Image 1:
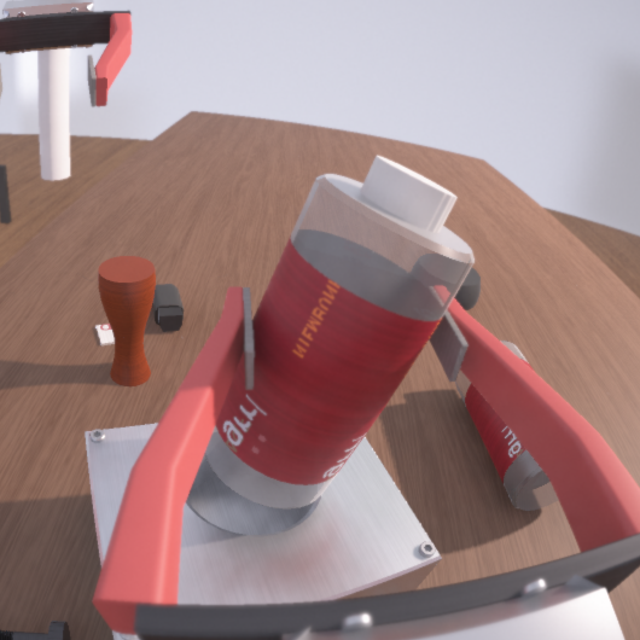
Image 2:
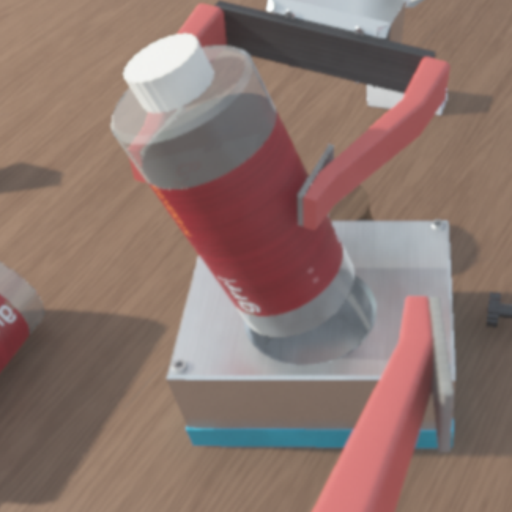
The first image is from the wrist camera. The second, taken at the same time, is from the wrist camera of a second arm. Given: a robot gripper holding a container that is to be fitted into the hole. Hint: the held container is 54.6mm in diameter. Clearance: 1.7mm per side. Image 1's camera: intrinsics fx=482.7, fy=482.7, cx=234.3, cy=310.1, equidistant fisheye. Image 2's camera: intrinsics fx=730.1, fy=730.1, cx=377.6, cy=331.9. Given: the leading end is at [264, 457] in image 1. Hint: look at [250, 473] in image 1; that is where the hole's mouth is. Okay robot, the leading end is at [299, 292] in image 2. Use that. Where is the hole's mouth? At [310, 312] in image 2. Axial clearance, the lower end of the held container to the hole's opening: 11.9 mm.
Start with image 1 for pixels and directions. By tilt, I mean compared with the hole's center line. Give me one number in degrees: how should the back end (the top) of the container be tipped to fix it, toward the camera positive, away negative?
+7°
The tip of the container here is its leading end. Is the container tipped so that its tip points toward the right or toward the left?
Its tip points toward the left.
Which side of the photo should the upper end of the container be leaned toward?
The left.
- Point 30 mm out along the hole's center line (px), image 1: [260, 425]
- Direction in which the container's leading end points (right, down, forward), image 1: [-0.35, 0.82, 0.45]
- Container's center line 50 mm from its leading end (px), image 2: [251, 211]
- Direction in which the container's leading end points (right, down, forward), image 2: [0.31, 0.61, 0.73]
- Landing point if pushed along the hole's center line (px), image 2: [302, 309]
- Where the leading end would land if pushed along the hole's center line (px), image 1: [260, 474]
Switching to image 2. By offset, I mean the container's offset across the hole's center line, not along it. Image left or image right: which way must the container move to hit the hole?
Image right
